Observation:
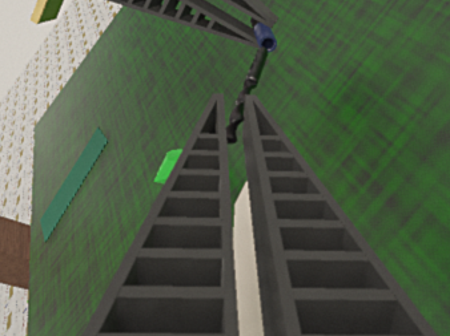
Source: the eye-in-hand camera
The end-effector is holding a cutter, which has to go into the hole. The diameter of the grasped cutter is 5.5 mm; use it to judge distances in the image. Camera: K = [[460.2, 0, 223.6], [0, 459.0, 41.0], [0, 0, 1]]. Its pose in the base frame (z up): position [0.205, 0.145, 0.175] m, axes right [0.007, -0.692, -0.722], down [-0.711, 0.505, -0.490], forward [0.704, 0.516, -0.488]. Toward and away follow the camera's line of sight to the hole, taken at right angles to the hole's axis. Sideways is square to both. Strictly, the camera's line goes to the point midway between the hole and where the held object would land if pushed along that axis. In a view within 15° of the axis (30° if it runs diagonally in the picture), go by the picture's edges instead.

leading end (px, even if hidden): [262, 52]
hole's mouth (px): [267, 44]
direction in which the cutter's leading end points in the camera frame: [0.22, -0.34, 0.92]
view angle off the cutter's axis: 23°
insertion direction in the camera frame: [-0.06, -0.36, 0.93]
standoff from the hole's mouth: 10 mm
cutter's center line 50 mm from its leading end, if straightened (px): [281, 103]
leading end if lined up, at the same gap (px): [271, 51]
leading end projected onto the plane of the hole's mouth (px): [260, 44]

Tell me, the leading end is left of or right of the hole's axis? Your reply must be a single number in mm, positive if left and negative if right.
4

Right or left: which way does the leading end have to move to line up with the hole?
right

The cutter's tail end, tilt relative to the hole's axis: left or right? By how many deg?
left, 15°

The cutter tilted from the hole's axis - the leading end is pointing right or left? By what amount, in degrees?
right, 15°

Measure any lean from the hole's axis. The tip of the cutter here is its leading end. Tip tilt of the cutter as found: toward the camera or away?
As found, the tip is tilted 7° away from the camera.

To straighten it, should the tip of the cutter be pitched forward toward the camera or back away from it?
The tip should be pitched forward toward the camera.

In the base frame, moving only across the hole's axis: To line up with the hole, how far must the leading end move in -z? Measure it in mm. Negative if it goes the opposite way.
3

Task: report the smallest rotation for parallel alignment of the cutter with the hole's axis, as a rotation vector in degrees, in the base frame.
[7, -11, 9]

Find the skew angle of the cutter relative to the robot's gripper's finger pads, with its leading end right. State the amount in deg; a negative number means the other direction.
14

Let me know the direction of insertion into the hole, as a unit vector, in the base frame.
[0.91, 0.34, -0.23]
